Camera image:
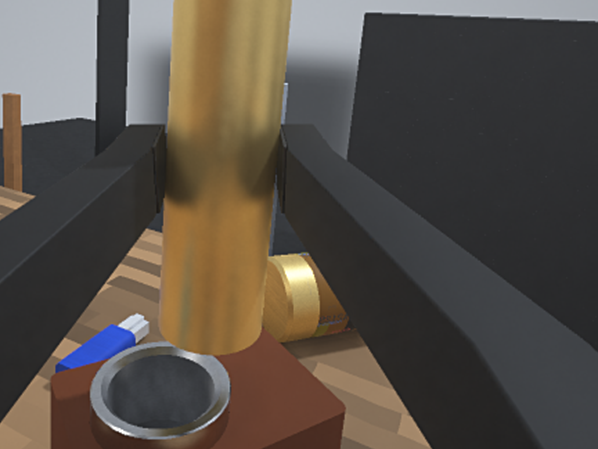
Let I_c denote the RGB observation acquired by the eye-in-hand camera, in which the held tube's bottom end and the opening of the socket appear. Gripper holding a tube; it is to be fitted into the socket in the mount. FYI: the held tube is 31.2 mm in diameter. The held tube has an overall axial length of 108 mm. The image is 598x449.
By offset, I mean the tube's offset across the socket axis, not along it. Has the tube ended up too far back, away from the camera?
Yes
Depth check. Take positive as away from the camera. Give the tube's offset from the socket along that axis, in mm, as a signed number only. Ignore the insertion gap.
+4.0
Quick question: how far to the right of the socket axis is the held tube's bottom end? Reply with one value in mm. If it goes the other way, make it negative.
+13.4
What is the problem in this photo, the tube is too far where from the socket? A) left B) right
B
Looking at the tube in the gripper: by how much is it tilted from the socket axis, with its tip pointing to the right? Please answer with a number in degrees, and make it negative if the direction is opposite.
0
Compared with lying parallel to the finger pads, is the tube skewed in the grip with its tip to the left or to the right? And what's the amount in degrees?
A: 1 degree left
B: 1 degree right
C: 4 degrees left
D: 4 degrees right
C
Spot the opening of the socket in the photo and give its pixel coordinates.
[162, 382]
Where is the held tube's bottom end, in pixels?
[210, 322]
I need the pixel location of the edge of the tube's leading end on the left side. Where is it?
[158, 321]
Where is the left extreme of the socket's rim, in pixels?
[108, 381]
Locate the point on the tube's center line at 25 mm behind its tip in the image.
[215, 246]
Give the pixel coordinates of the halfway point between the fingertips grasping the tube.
[221, 154]
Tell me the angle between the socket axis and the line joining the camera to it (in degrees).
52
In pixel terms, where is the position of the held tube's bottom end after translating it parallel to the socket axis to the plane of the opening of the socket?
[206, 374]
